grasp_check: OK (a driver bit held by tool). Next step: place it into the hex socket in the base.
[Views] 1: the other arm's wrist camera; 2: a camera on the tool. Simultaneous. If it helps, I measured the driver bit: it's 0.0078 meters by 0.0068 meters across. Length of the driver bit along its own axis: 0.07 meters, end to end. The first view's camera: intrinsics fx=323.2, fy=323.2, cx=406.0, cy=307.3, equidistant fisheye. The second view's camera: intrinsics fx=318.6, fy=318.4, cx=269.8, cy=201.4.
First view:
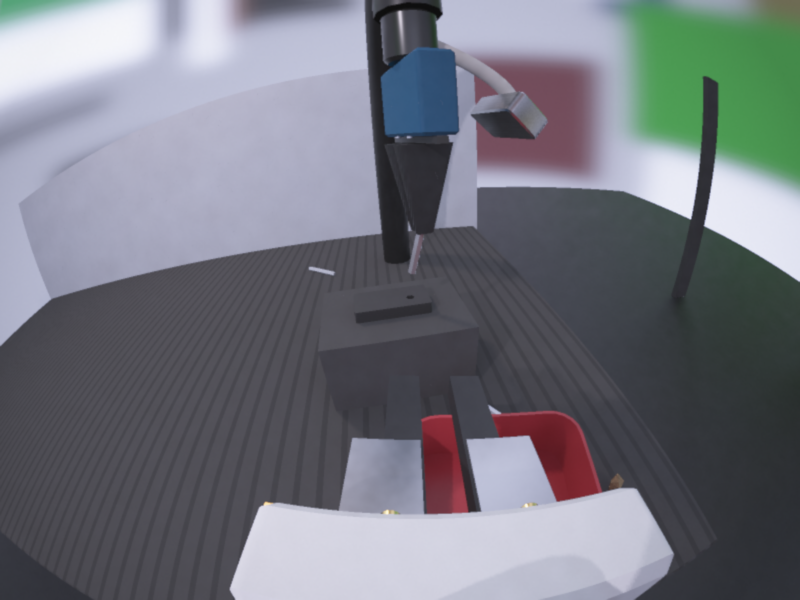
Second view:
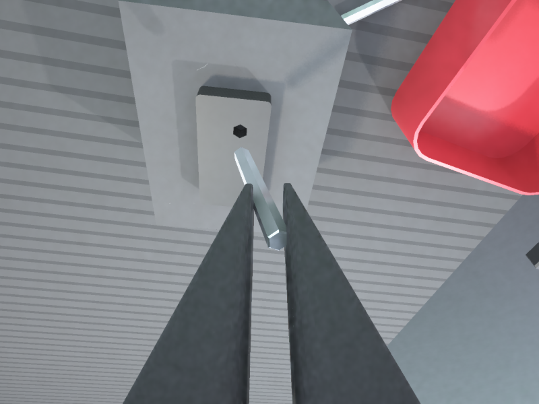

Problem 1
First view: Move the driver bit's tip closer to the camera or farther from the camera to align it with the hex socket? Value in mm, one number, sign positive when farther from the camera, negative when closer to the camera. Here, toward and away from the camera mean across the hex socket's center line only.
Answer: 2
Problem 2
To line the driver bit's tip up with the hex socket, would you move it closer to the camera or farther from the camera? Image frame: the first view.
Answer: Farther
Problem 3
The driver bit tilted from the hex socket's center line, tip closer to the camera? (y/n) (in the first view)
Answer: No
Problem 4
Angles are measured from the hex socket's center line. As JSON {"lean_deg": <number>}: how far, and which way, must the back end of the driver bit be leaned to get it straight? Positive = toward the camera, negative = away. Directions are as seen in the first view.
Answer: {"lean_deg": -10}
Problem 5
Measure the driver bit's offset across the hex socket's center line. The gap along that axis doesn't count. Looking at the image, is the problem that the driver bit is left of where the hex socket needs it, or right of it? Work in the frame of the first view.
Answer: It's right of it.
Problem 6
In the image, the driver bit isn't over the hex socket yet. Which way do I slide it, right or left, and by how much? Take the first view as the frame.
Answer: Left, 3 mm
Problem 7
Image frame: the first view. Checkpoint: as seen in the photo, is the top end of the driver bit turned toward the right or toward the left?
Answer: right
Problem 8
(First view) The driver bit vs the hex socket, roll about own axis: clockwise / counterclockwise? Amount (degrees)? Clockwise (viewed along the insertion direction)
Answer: 7 degrees counterclockwise
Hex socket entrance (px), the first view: (410,297)
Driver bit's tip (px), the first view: (411,272)
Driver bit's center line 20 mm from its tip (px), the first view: (415,254)
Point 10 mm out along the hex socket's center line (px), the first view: (409,288)
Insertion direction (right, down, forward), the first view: [0.07, 0.86, 0.51]
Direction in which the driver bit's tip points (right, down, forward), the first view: [-0.17, 0.75, 0.64]
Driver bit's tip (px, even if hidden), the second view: (241,154)
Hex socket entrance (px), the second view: (240,131)
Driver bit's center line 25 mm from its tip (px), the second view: (251,176)
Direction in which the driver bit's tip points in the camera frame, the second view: [-0.23, -0.49, 0.84]
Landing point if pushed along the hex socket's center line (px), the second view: (244,127)
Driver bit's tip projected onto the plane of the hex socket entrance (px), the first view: (413,297)
